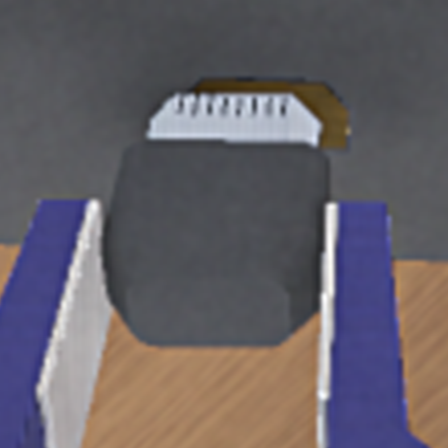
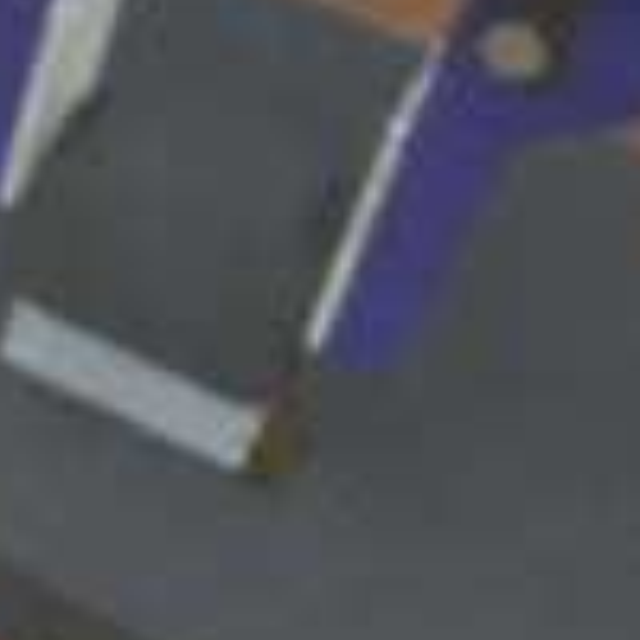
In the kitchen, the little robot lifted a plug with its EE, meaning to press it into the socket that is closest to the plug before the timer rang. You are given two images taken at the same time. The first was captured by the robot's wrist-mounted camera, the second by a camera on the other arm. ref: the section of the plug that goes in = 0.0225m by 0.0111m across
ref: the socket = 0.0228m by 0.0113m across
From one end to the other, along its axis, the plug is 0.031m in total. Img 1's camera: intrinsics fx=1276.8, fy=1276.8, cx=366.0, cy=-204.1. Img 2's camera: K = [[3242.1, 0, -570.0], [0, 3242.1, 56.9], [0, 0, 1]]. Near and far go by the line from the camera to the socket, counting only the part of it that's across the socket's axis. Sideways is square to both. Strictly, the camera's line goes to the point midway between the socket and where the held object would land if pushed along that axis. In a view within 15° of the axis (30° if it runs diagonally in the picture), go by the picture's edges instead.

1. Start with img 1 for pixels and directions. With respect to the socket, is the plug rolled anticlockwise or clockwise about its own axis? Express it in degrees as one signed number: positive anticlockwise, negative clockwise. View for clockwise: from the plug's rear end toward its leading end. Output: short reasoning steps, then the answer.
Across its leading end, its midline runs from (152, 125) to (319, 126)
Matched to the socket, that would run from (152, 122) to (319, 129)
So it's rolled about 2° anticlockwise
Final answer: 2
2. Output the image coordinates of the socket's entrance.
(263, 114)
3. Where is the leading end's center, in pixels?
(236, 126)
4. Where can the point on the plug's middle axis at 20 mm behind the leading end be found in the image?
(219, 241)
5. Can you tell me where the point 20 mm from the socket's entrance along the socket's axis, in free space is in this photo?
(250, 225)
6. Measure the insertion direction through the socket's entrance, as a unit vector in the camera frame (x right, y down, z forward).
[0.01, -0.45, 0.89]
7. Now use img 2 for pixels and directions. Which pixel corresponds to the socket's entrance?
(180, 391)
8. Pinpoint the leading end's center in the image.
(140, 372)
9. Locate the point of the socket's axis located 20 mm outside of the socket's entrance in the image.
(232, 246)
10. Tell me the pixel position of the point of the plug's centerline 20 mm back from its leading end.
(188, 229)
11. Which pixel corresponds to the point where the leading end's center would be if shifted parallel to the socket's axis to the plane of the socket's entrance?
(137, 380)
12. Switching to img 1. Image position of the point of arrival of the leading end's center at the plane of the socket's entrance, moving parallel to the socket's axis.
(236, 120)
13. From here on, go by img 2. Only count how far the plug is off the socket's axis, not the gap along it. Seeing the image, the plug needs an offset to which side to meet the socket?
The right
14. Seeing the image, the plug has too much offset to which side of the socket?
The left
